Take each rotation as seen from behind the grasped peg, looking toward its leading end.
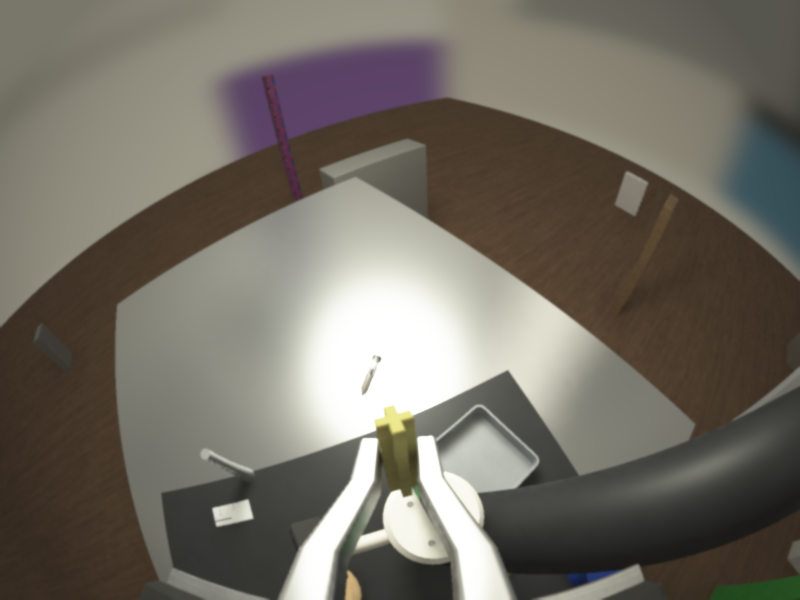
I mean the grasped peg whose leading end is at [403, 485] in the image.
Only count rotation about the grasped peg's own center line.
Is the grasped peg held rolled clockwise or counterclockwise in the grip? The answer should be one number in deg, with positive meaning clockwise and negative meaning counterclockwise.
-17
